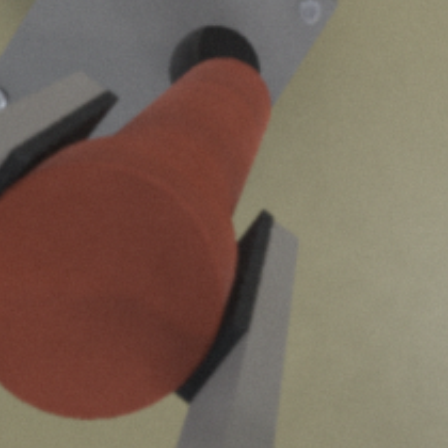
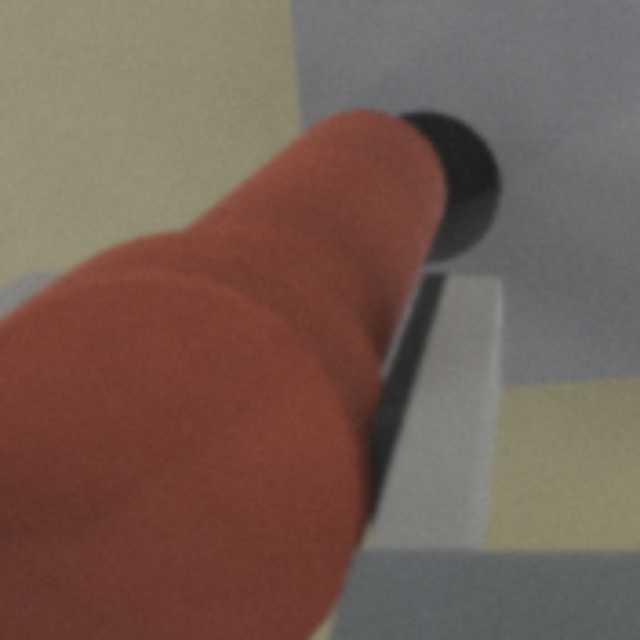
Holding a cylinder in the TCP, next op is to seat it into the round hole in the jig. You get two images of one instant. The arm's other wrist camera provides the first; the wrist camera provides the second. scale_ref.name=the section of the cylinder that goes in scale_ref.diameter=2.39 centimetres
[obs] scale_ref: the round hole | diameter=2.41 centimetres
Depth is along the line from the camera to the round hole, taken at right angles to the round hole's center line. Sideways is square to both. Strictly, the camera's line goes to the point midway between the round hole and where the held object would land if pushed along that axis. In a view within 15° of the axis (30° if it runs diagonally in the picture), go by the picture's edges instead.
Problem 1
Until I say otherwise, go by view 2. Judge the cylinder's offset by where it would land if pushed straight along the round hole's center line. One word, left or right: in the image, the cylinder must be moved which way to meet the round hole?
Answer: right
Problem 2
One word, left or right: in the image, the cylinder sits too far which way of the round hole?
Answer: left
